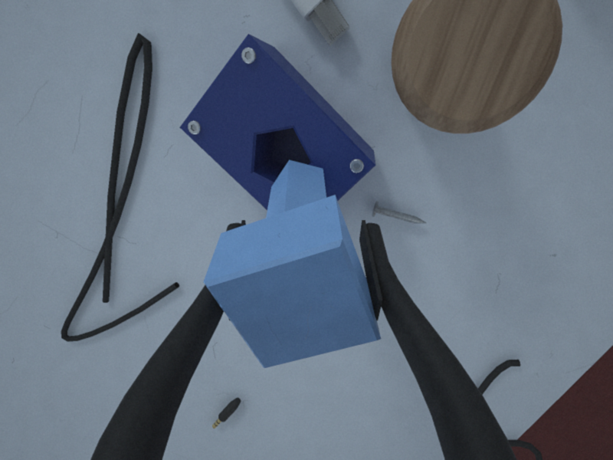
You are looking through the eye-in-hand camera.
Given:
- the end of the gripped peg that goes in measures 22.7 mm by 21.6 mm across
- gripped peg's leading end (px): (300, 185)
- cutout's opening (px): (279, 158)
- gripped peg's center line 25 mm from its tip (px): (299, 215)
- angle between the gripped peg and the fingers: 7 degrees
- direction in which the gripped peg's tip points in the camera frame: [0.00, -0.54, 0.84]
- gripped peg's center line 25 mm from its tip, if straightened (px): (287, 202)
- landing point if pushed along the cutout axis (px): (302, 181)
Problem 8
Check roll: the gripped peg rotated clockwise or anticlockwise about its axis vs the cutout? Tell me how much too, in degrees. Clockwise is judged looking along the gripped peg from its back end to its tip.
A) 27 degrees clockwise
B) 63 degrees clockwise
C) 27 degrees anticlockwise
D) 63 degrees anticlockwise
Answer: A
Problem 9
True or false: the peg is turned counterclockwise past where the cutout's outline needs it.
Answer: False
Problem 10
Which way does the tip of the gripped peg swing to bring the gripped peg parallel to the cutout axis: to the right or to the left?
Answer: right
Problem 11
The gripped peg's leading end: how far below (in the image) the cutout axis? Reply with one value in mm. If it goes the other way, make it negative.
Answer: 10
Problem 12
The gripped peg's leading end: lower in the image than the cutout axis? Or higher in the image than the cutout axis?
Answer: lower
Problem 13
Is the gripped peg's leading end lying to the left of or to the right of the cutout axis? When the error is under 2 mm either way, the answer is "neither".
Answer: right
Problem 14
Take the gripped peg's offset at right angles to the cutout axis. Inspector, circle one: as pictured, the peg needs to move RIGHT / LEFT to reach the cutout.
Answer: Left
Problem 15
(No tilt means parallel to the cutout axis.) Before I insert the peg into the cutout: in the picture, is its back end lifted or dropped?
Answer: Dropped
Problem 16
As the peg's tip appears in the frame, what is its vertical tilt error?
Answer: Tip tilted up
